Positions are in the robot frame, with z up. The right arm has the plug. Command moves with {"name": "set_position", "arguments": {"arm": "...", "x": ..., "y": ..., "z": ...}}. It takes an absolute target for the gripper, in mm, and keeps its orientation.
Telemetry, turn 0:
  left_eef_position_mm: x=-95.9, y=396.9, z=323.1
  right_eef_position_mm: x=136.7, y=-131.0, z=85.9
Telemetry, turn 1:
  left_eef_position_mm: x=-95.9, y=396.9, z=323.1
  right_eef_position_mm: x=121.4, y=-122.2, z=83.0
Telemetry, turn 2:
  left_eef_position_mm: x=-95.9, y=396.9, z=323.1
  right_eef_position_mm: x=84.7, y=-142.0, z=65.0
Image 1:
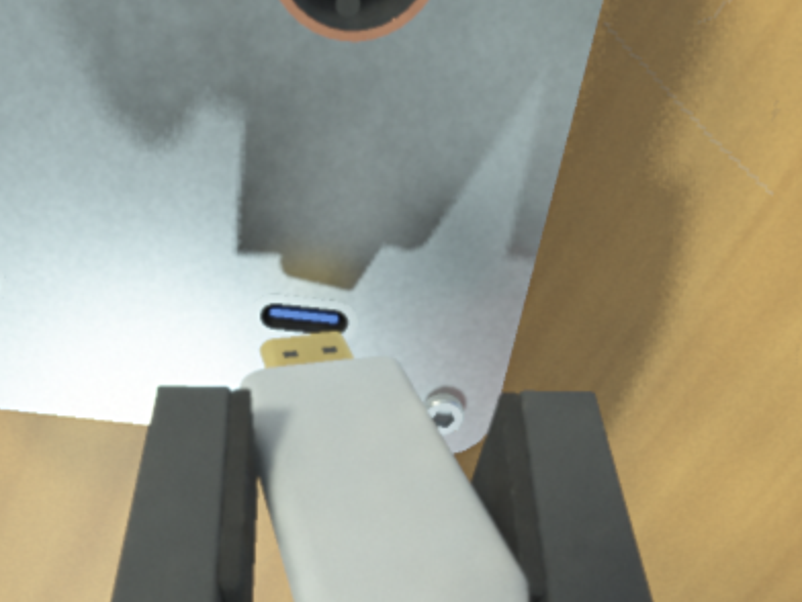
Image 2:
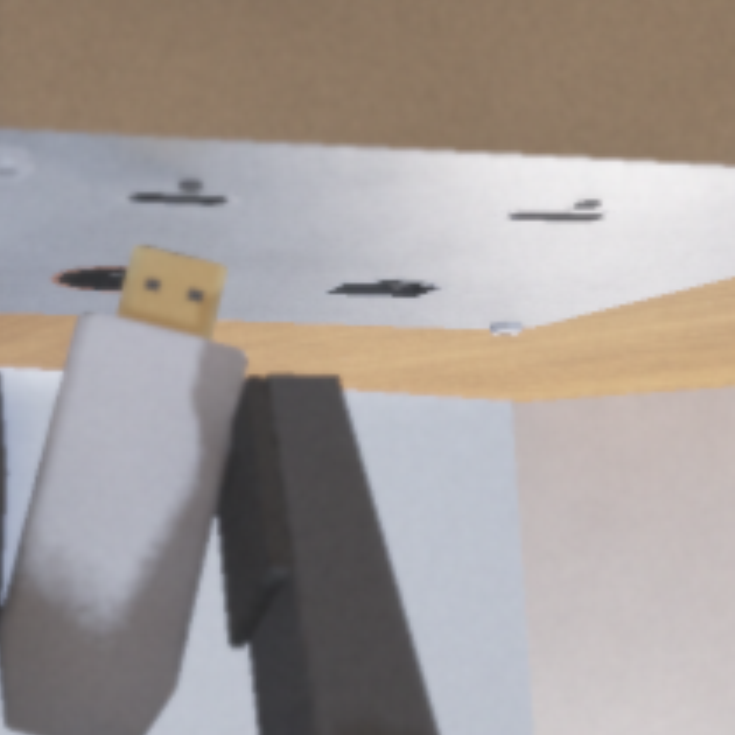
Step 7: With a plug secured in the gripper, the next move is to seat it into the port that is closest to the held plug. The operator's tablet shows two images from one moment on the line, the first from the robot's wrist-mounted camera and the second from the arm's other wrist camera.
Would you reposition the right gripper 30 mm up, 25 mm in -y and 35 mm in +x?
{"name": "set_position", "arguments": {"arm": "right", "x": 119.7, "y": -167.0, "z": 95.0}}

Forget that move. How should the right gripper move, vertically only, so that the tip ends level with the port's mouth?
{"name": "set_position", "arguments": {"arm": "right", "x": 84.7, "y": -142.0, "z": 59.9}}
